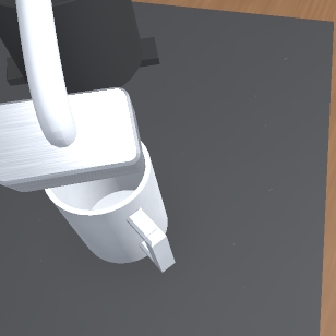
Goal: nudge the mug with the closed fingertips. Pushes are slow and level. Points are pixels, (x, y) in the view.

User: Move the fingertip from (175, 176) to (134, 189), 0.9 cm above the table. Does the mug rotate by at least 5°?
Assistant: Yes
